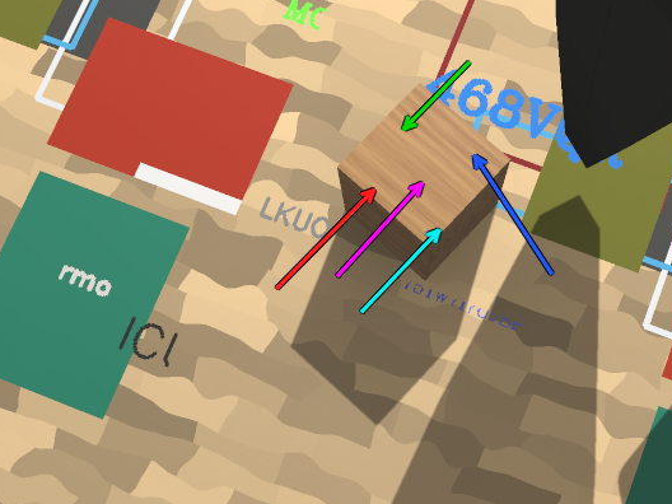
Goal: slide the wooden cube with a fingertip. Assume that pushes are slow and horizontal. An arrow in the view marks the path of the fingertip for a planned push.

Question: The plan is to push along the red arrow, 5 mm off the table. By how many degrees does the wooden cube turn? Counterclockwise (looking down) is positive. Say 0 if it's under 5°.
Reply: -24
